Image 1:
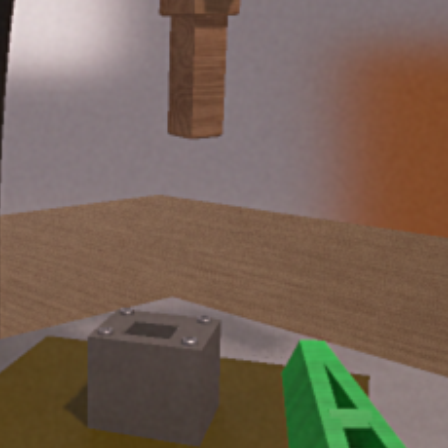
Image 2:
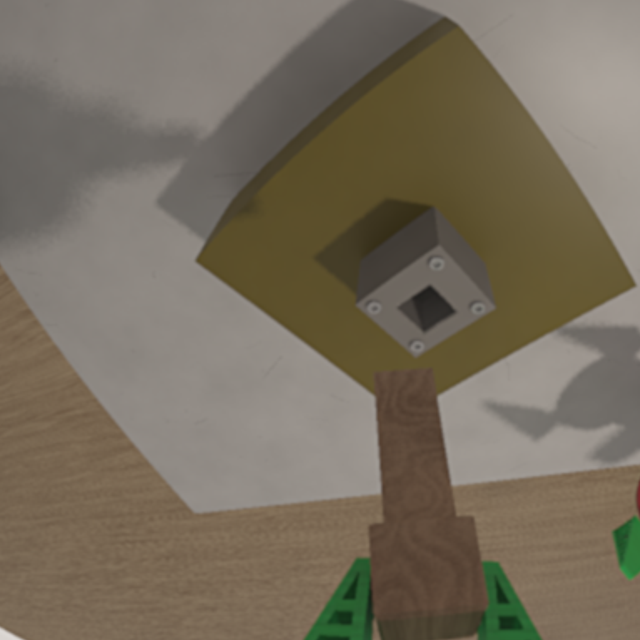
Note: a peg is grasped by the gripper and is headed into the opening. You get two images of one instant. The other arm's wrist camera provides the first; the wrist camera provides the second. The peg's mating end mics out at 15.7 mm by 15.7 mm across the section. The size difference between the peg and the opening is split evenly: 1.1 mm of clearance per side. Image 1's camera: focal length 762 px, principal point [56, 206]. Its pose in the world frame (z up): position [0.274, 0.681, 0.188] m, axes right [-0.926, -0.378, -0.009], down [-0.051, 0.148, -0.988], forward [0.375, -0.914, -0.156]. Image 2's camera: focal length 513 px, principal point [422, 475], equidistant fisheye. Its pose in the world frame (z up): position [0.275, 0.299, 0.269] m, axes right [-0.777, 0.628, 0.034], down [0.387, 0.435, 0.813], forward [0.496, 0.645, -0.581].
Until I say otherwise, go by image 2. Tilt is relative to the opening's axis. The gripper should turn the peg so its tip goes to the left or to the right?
So the tip goes to the right.

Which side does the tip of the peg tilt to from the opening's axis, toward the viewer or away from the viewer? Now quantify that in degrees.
toward, 2.4°

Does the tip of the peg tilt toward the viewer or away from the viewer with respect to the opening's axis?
toward

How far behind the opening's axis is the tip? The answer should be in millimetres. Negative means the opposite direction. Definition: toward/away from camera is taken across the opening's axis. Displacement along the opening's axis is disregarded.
-27.6

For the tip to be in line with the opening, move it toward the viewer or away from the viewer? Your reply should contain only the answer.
away
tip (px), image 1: [194, 136]
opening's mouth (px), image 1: [151, 328]
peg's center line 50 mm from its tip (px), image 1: [199, 8]
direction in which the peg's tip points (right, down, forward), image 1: [0.01, 0.97, 0.24]
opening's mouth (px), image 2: [426, 310]
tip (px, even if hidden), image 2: [403, 387]
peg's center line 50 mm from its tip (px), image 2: [422, 552]
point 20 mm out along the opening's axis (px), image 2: [428, 340]
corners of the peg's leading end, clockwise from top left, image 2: [377, 371], [428, 368], [427, 401], [380, 405]
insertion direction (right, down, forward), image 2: [-0.03, -0.81, 0.58]
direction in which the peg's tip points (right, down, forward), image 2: [-0.10, -0.83, 0.54]
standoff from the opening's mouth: 73.6 mm
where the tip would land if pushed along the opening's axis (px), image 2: [402, 254]
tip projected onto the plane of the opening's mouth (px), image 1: [191, 312]

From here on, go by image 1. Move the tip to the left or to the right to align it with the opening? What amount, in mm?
left, 15.8 mm

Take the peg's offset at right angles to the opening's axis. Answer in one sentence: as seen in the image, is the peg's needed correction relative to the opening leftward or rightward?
Its needed correction is leftward.
